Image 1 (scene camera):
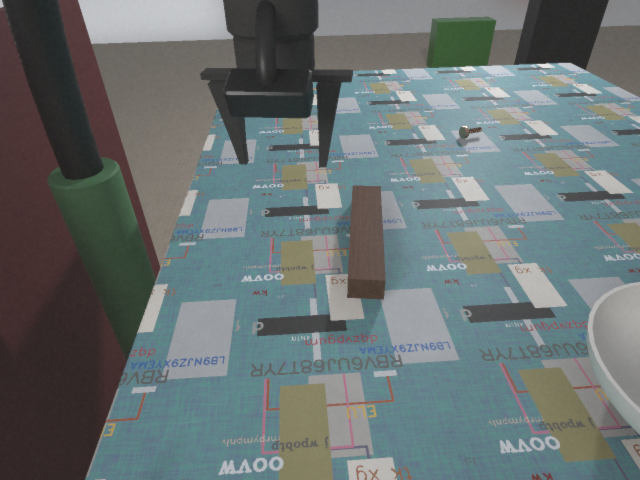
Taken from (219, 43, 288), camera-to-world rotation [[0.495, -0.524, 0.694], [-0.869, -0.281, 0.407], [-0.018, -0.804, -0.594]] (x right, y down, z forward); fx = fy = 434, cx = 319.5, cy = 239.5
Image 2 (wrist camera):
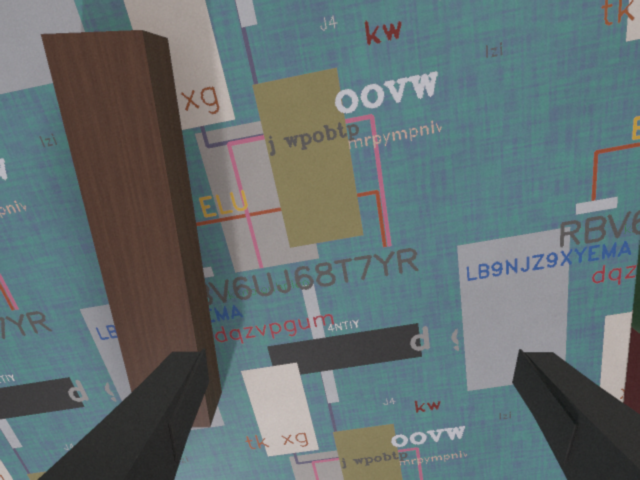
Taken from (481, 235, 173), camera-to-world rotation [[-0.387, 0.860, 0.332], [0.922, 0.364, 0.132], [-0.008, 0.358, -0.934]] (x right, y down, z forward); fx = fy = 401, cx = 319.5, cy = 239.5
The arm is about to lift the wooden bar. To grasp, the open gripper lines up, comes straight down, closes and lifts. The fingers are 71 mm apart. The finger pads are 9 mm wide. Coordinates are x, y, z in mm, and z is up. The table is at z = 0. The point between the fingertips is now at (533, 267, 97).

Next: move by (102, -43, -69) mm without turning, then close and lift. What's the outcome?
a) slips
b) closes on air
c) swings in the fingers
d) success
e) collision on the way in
b
